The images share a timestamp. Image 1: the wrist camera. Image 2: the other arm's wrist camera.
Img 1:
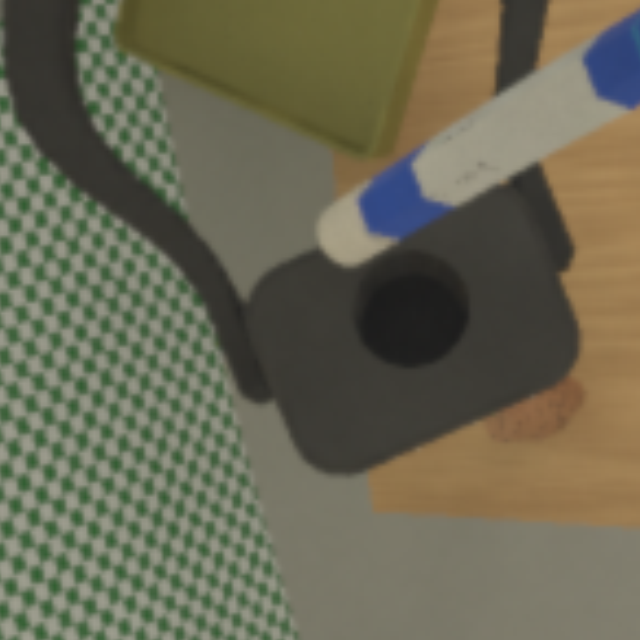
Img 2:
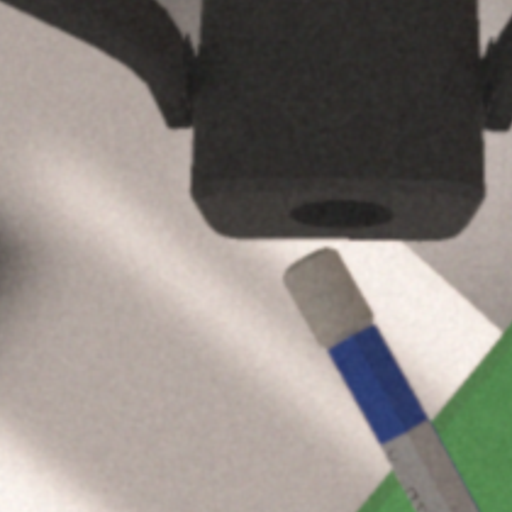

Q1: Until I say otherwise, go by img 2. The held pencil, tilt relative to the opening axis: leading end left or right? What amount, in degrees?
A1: 30 deg left
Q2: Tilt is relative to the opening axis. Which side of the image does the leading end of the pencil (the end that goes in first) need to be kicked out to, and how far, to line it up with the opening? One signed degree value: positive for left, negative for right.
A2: -30°
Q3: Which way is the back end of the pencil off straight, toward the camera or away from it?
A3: Away from the camera, by 3°.
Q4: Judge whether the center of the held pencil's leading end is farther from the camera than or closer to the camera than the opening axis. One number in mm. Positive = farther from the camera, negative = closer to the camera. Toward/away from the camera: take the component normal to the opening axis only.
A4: -12
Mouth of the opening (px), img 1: [411, 308]
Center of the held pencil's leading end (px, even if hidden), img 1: [343, 235]
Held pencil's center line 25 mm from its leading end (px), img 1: [431, 179]
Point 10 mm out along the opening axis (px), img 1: [410, 302]
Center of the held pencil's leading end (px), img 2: [306, 259]
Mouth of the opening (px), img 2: [342, 215]
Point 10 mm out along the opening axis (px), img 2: [341, 276]
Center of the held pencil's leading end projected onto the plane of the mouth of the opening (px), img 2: [307, 192]
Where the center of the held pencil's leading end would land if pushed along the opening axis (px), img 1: [347, 245]
